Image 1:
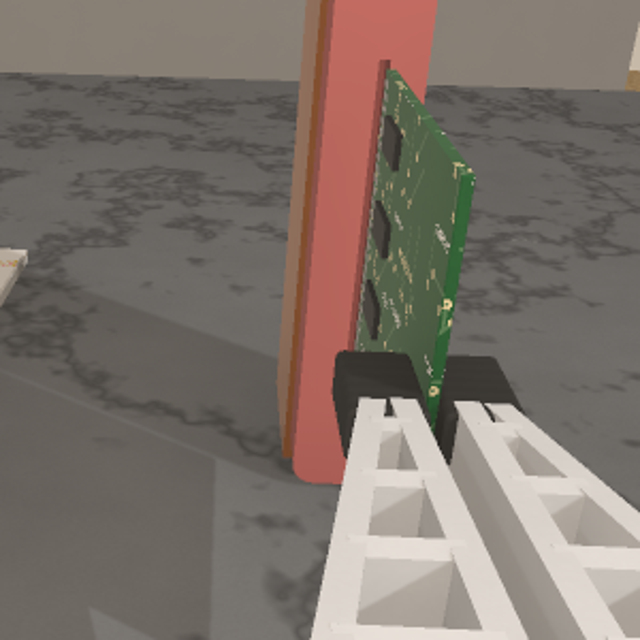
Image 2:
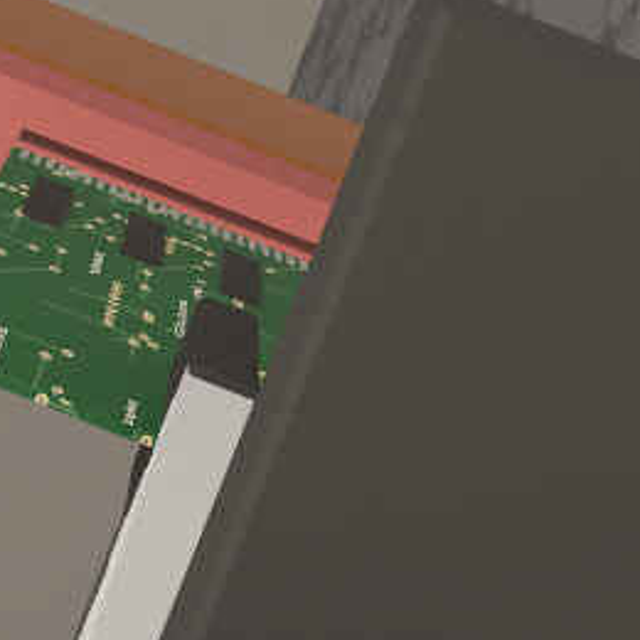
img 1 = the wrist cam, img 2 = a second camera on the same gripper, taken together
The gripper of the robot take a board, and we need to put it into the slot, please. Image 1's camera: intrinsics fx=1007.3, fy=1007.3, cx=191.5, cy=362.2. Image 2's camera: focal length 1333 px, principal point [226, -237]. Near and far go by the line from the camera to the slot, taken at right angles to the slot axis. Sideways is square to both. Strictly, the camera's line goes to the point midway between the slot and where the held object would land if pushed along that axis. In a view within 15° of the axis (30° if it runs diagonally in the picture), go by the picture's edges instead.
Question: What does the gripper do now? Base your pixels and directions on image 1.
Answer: It's lined up and straight, so push it straight in.
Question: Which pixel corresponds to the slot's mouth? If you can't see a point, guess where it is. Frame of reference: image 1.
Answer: [365, 236]
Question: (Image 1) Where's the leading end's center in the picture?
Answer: [370, 251]
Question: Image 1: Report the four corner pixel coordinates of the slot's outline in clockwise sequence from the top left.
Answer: [378, 63], [390, 64], [353, 385], [343, 384]
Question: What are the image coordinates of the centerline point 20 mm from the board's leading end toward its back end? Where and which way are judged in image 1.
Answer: [385, 294]
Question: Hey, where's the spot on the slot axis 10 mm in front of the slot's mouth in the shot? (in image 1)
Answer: [371, 255]
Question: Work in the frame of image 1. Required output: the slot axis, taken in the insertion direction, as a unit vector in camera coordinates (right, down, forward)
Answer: [0.04, -0.45, 0.89]
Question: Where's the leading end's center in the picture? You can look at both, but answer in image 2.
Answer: [211, 228]
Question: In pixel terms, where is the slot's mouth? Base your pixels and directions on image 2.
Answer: [213, 210]
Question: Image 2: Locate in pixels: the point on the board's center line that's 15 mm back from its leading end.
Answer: [207, 270]
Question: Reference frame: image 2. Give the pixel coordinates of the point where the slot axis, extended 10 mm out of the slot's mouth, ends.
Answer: [211, 235]
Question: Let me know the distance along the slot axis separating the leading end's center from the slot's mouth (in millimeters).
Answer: 8
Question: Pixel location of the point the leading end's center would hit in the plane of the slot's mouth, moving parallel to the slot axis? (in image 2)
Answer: [213, 210]
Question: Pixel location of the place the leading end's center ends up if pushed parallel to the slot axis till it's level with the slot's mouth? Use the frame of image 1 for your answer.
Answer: [365, 236]
